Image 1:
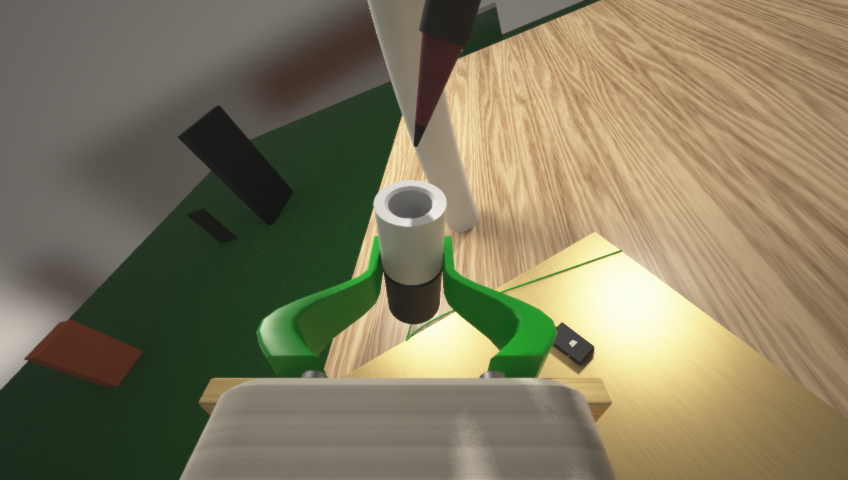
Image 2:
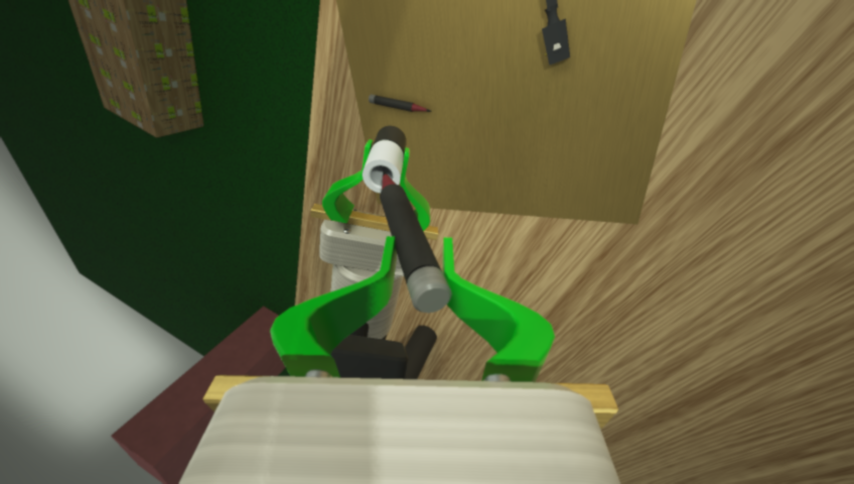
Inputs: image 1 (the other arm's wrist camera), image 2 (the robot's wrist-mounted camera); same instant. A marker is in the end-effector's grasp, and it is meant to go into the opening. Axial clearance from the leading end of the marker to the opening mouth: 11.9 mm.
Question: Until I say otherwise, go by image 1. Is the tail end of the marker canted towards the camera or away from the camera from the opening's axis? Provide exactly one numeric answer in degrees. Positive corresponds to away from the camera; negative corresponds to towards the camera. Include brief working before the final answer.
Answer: If it were straight, the marker would be seen about 61° from end-on
It's seen about 69° from end-on
Its tail end leans 69 - 61 = 8° away from the camera, so its leading end points towards the camera
Answer: 8
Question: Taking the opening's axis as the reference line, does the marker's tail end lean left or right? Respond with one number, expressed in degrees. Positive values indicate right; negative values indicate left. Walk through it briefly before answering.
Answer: Leading end at (415, 146)
30 mm back along its center line: (448, 17)
If it were straight, that would be at (412, 14)
The difference has a component of 36.9 px right
At about 4.68 px/mm, that's 36.9 / 4.68 = 7.9 mm
Its tail end leans asin(7.9 / 30) = 15° that way, so its leading end points left
Answer: 15
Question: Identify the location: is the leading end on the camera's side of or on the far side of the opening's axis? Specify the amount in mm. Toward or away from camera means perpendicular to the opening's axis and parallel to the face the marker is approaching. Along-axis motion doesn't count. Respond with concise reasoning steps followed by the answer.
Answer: Image 1: leading end at (415, 146), opening at (410, 201)
Image 2: leading end at (383, 172), opening at (381, 176)
Let g be the gap along the axis, d the offset away from image 1's camera, and s the offset to the right in image 1
s ≈ 1.9 mm
In image 1 it looks 15.1 mm out along the axis: 0.78 g + 0.63 d - 0.01 s = 15.1
In image 2 it looks -2.4 mm out along the axis: 0.49 g - 0.86 d - 0.13 s = -2.4
Solving: g = 11.9 mm, d = 9.3 mm
Answer: 9.3 mm to the far side
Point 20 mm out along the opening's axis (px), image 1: (407, 135)
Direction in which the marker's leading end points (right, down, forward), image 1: [-0.26, 0.76, 0.60]
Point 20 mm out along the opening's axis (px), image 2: (376, 196)
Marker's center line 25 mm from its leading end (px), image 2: (392, 194)
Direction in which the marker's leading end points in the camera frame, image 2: [-0.26, -0.56, 0.78]
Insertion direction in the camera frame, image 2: [0.02, -0.64, 0.77]
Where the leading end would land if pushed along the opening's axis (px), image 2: (386, 162)
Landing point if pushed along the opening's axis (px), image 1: (416, 181)
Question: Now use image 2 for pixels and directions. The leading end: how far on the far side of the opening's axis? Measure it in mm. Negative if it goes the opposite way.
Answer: -9.5
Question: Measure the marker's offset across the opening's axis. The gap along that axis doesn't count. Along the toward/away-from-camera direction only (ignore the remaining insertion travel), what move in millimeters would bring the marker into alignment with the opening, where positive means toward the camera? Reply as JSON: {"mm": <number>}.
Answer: {"mm": -9.5}
